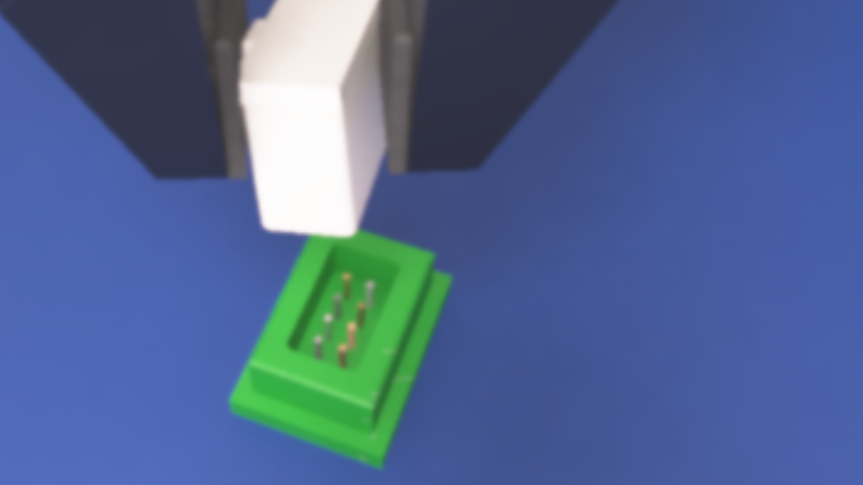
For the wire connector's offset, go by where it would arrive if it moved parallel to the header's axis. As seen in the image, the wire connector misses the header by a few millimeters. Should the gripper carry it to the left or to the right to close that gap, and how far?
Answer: To the right, 1.5 mm

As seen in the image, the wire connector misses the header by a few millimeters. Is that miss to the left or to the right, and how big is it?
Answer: To the left, 1.5 mm

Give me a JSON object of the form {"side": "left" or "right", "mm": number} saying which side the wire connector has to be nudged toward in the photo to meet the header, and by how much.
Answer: {"side": "right", "mm": 1.5}

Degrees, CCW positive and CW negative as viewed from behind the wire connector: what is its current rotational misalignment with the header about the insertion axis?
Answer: 8.2°

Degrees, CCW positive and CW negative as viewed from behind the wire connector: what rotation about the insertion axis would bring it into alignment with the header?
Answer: -8.2°

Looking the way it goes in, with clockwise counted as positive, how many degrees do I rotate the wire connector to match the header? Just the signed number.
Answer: +8.2

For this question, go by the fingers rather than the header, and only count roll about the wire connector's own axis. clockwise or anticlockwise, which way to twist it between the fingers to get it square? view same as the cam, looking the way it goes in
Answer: anticlockwise

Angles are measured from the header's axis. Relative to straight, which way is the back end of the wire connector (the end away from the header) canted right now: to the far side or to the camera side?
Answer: Far side

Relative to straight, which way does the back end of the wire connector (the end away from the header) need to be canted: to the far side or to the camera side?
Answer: Camera side

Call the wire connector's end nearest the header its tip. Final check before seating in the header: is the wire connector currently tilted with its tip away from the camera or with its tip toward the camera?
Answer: It is tilted with its tip 16.2° toward the camera.

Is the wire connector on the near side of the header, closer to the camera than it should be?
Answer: Yes

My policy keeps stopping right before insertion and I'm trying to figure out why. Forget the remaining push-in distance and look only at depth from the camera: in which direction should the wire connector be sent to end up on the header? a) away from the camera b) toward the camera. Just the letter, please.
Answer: a

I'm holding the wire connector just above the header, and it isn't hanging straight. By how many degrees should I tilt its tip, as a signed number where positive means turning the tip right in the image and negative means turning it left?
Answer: -4.7°
